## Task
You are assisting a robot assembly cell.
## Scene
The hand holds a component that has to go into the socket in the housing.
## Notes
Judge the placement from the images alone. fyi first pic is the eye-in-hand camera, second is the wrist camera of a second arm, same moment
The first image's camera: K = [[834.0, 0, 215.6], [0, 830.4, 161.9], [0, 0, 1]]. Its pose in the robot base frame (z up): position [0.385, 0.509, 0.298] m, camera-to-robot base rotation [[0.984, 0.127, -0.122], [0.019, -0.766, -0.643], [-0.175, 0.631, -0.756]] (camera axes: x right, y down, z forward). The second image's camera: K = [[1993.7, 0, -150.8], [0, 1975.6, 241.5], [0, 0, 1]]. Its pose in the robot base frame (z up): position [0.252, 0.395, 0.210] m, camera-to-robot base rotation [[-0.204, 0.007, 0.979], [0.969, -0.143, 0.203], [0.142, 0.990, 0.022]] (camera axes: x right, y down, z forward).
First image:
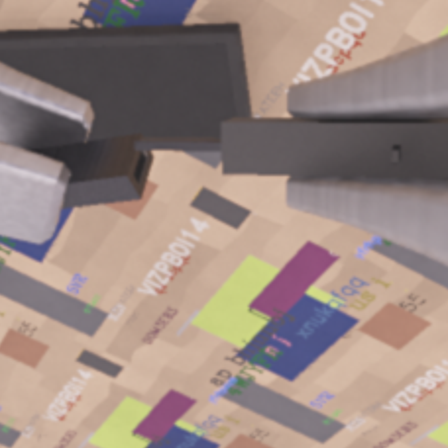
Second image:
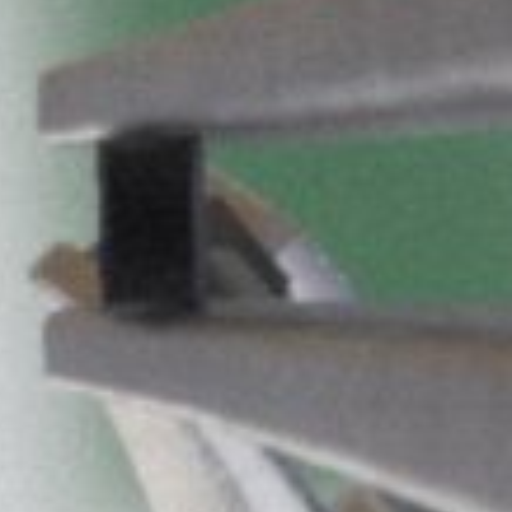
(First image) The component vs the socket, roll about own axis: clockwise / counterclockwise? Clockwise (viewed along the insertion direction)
clockwise
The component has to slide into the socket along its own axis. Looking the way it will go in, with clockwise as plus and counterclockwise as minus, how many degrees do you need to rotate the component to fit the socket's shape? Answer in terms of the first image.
-39°
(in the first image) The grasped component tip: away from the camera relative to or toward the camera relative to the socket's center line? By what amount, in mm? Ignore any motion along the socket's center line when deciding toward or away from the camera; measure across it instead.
toward, 6 mm
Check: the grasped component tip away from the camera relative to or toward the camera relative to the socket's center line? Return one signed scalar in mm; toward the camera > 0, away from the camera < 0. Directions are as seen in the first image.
6
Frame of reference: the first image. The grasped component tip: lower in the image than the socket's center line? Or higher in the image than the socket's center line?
higher
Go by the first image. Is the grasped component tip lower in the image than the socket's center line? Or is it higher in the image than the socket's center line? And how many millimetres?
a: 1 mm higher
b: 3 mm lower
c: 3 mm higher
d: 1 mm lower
c
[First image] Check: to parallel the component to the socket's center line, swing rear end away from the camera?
no
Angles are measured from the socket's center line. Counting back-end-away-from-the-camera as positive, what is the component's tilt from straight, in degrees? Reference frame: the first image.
6 degrees
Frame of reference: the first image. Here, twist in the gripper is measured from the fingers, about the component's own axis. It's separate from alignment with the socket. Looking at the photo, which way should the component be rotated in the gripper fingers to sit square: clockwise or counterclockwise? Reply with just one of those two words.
clockwise
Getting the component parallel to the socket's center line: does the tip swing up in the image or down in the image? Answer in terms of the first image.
down
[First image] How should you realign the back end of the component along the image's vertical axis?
Tilt it up
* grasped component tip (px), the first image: (139, 143)
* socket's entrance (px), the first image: (141, 166)
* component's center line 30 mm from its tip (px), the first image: (375, 147)
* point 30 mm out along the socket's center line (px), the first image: (355, 137)
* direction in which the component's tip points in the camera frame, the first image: [-0.97, -0.02, 0.25]
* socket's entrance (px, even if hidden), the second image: (149, 225)
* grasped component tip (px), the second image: (263, 269)
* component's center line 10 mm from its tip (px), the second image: (224, 269)
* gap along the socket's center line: 3 mm
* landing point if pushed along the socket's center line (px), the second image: (266, 270)
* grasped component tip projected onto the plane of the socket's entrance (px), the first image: (116, 147)
